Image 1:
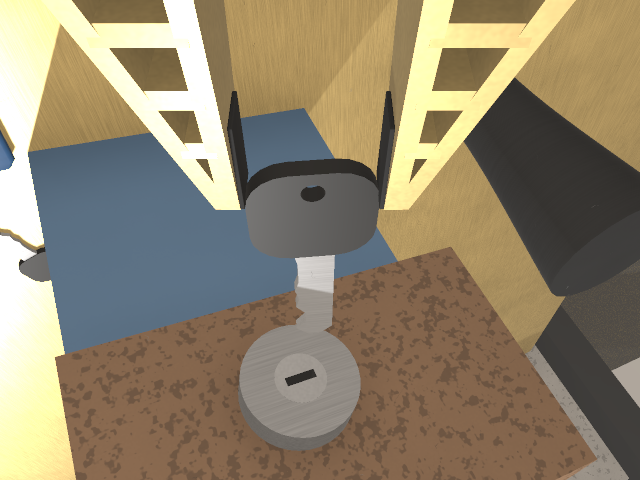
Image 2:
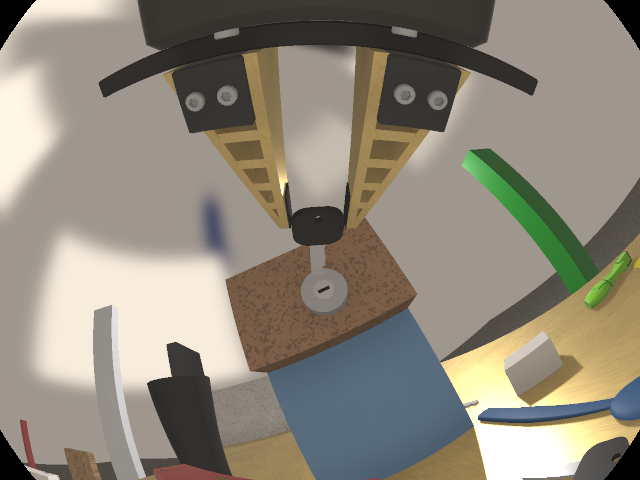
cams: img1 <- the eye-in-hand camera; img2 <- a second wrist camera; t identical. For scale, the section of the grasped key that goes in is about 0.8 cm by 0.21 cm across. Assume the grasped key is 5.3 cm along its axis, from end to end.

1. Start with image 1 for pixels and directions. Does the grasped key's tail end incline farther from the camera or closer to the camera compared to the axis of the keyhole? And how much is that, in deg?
5° closer
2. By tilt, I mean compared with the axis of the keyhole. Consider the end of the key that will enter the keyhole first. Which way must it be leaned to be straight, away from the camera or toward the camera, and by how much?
Toward the camera, 5°
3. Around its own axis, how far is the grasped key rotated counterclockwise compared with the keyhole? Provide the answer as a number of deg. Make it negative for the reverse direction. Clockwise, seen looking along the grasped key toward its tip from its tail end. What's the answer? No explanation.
-18
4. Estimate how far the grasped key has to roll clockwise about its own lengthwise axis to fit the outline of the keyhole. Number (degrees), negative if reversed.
-18
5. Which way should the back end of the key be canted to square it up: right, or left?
It should be canted right.
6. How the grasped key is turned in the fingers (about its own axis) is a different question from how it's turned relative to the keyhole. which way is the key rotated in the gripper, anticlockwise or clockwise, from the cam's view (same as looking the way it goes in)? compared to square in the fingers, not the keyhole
anticlockwise
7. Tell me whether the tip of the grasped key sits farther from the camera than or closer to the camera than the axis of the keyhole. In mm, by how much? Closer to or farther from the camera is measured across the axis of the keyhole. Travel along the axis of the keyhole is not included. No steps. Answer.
0.0 mm
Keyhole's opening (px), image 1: (300, 377)
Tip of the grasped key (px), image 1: (313, 329)
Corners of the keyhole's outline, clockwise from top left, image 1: (284, 378), (313, 368), (316, 376), (287, 386)
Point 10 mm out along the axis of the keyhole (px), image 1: (305, 359)
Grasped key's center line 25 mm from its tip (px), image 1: (313, 268)
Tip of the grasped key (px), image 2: (318, 274)
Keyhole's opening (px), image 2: (323, 289)
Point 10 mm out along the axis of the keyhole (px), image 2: (321, 283)
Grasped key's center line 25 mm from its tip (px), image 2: (318, 250)
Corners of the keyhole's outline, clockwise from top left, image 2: (317, 290), (328, 285), (330, 288), (319, 293)
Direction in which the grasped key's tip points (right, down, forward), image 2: [0.00, 0.59, 0.81]
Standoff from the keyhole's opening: 25.1 mm
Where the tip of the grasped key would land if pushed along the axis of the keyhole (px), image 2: (323, 289)
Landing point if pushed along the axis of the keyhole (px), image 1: (300, 377)
